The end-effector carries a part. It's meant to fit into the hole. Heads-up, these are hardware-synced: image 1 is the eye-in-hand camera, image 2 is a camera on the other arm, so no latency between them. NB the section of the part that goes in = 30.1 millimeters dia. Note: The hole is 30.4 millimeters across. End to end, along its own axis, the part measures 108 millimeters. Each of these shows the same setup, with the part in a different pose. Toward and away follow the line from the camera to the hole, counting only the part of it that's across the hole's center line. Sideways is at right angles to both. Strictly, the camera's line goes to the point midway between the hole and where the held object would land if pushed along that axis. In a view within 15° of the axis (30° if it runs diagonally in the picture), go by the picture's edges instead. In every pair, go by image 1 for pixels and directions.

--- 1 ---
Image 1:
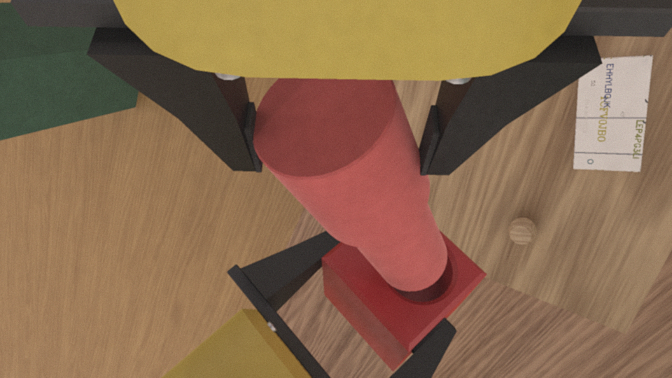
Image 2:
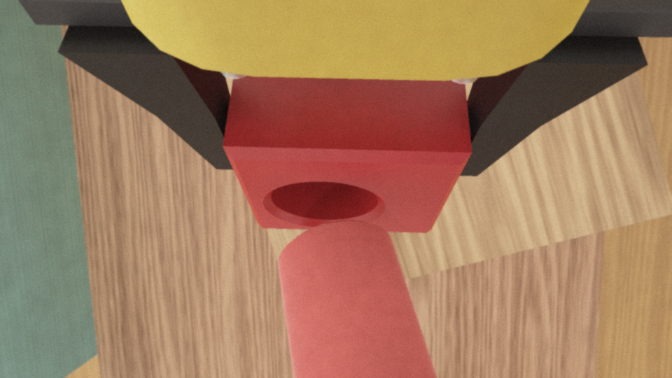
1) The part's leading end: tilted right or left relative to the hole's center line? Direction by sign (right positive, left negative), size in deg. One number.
18
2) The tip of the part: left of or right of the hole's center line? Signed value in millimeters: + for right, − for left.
-4.9
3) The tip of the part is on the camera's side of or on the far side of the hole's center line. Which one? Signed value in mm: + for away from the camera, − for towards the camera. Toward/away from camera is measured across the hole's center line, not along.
-2.9
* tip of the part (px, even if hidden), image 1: [412, 257]
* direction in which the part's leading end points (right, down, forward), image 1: [0.34, 0.45, 0.83]

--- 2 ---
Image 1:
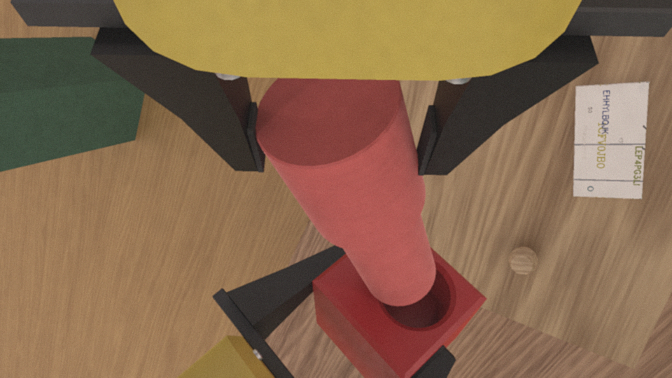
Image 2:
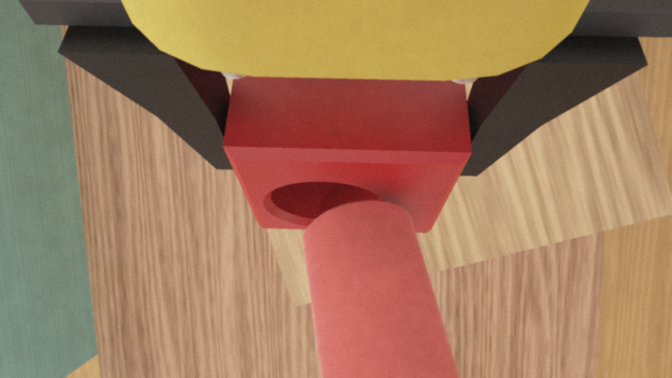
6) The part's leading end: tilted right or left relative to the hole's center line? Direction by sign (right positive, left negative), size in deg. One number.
15
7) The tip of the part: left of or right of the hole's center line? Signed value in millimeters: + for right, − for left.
-9.0
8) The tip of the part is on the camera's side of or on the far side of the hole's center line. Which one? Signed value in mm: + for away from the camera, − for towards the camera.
2.6
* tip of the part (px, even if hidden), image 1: [400, 272]
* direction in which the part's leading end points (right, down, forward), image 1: [0.28, 0.52, 0.81]

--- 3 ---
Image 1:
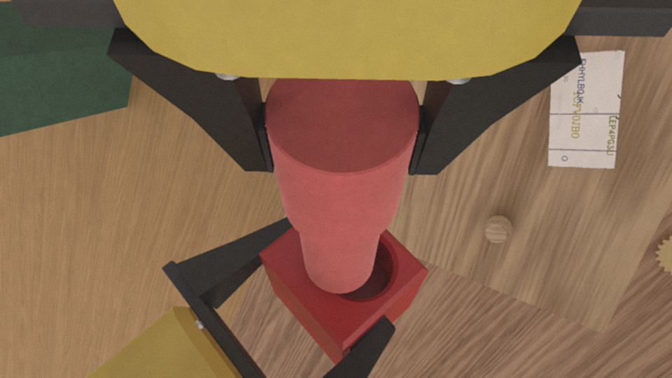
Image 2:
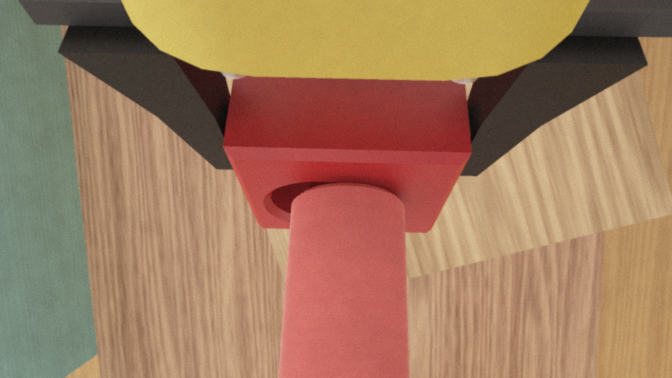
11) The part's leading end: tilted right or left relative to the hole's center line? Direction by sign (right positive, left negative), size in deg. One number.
0
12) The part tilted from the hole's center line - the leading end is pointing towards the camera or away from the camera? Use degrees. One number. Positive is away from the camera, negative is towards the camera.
0
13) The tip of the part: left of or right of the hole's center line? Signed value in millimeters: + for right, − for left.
-9.0
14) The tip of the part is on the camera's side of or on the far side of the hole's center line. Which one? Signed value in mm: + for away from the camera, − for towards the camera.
0.1
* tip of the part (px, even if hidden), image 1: [339, 260]
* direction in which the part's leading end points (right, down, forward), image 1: [0.00, 0.47, 0.88]

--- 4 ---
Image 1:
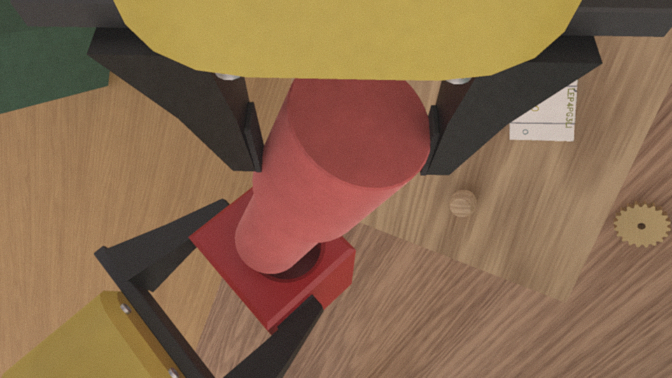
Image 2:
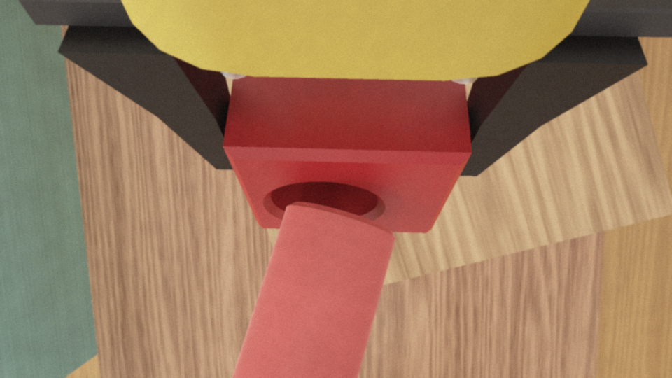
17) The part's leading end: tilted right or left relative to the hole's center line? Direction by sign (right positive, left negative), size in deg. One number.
-17
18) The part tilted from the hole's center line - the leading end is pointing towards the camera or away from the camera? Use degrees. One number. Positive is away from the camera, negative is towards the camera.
9
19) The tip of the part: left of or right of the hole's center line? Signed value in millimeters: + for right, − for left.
-6.7
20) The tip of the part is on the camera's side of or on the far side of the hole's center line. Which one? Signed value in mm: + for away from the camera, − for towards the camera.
2.8
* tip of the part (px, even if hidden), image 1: [269, 240]
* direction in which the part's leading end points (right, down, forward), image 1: [-0.33, 0.37, 0.87]

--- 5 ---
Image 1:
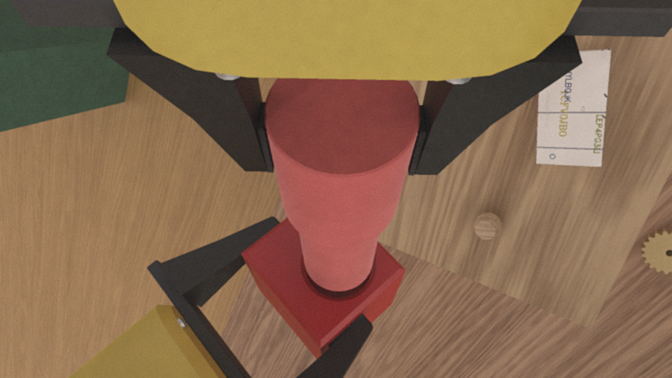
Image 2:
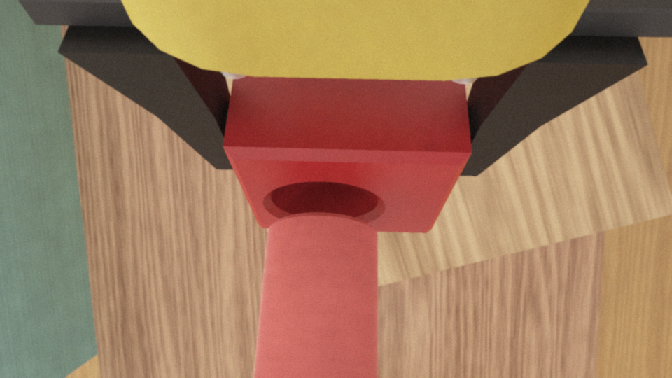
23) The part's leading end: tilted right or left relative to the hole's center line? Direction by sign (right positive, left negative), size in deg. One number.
0
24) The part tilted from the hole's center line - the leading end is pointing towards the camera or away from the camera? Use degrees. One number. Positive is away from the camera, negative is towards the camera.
0
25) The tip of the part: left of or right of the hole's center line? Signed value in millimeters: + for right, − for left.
0.0
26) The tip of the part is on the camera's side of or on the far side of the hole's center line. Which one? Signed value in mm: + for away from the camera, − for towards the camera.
0.0
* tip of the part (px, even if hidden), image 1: [338, 258]
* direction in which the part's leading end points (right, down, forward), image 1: [0.00, 0.46, 0.89]
